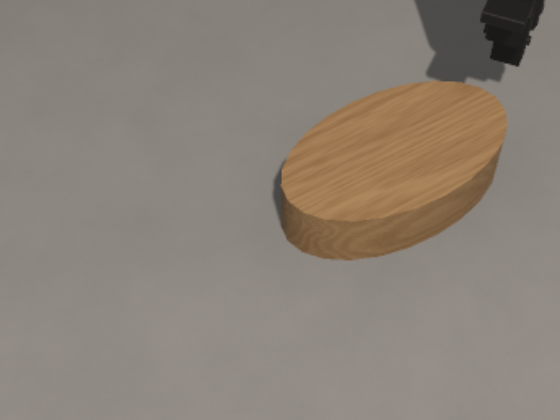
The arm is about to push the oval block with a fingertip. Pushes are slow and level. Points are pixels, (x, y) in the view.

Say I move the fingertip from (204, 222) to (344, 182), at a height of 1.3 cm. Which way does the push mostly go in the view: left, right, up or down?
right

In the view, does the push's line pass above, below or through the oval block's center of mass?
Through it

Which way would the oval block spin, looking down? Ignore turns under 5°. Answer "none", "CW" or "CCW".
none
